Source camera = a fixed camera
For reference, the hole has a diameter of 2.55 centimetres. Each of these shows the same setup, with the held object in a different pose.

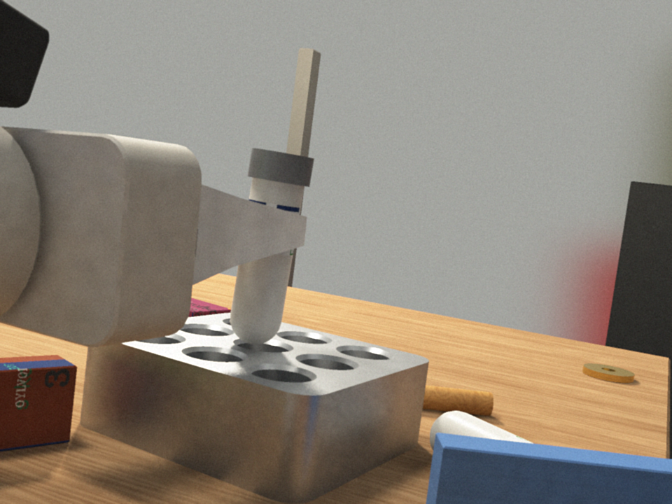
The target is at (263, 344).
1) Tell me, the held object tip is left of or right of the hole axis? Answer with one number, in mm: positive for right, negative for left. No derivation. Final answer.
-5.6

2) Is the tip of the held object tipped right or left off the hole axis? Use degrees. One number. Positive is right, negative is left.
-2

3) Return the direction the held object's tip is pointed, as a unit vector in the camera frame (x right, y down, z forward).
[-0.17, 0.98, 0.08]

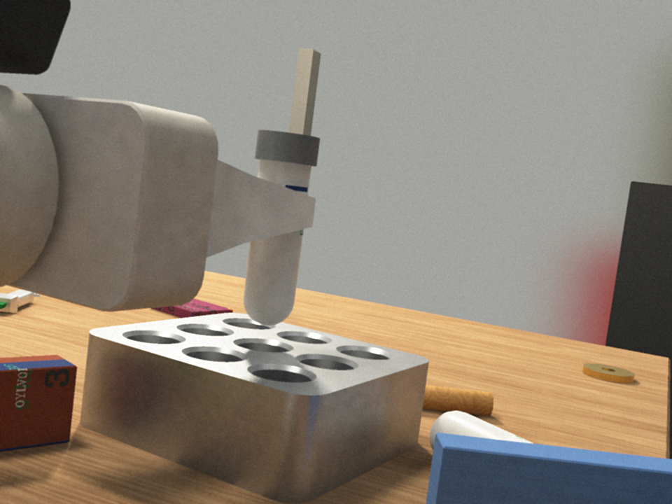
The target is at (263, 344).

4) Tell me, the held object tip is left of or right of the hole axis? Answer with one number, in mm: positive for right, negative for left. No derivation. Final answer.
0.0

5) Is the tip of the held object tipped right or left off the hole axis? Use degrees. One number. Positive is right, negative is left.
0

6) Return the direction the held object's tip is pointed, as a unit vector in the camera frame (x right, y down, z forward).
[-0.13, 0.99, 0.08]

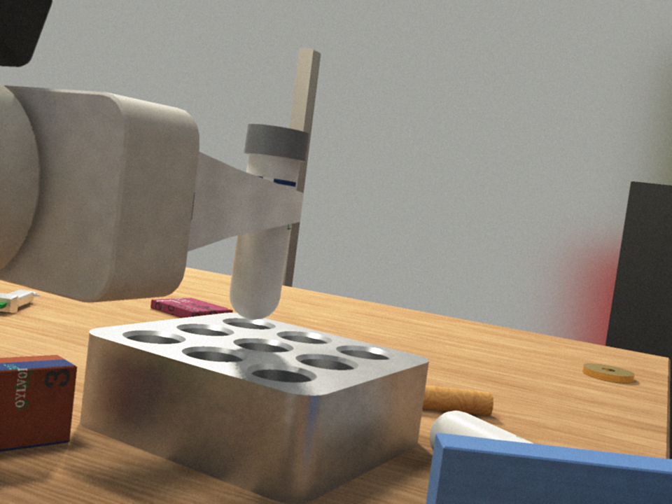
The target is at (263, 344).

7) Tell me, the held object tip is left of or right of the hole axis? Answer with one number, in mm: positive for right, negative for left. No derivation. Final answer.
-7.3

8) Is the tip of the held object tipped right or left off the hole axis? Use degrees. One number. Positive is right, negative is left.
-1

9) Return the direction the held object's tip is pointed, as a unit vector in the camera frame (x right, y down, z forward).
[-0.15, 0.99, 0.04]

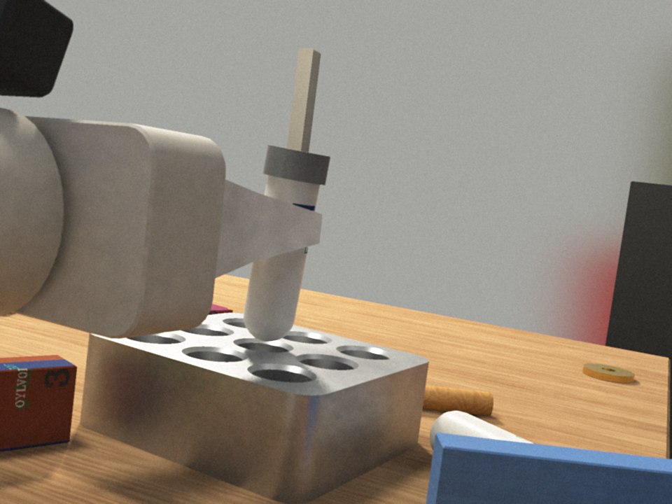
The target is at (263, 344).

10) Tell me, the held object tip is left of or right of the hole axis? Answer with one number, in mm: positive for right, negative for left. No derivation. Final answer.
0.4

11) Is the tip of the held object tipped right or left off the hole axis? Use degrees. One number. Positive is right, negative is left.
-3

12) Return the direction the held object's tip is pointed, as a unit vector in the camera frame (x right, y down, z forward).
[-0.19, 0.98, 0.11]

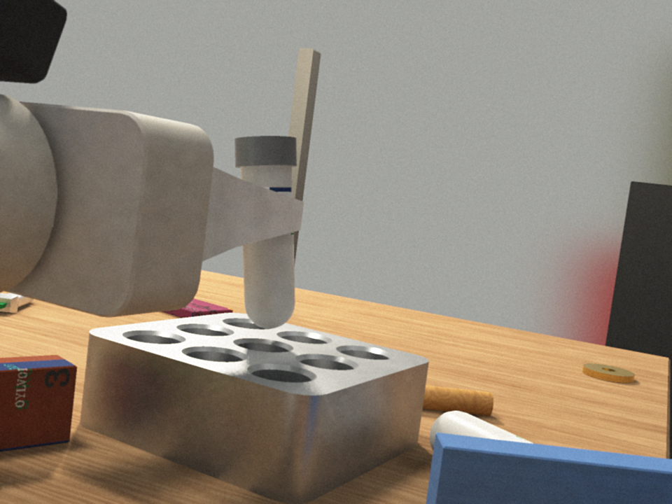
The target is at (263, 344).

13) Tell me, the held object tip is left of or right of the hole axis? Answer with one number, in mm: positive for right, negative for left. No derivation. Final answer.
2.4

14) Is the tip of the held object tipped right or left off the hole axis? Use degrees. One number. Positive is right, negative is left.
8

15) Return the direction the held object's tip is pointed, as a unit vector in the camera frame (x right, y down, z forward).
[0.02, 1.00, 0.05]

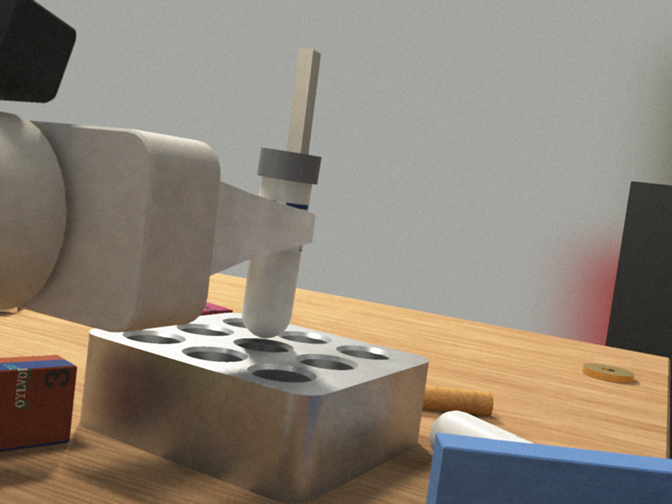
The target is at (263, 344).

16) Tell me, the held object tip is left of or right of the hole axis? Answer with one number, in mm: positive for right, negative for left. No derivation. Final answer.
-0.6

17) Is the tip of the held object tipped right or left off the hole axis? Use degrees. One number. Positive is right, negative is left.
-2

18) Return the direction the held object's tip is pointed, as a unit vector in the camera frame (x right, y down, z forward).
[-0.16, 0.98, 0.10]

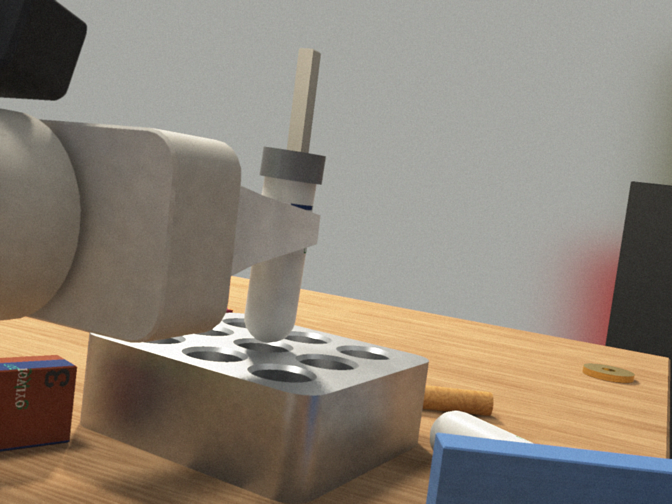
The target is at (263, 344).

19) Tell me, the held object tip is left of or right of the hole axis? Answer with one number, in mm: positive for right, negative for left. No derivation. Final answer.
1.3

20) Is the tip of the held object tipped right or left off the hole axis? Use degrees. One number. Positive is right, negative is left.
-1

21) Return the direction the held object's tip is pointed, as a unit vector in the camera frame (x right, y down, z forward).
[-0.15, 0.98, 0.09]

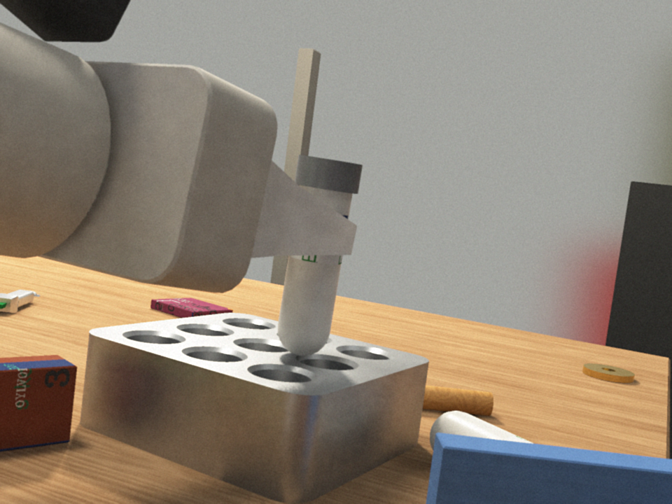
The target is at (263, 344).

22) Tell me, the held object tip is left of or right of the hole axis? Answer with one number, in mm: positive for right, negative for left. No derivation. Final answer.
17.8

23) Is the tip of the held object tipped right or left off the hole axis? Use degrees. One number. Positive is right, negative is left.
-2

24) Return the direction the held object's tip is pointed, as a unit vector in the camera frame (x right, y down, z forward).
[-0.16, 0.98, 0.09]
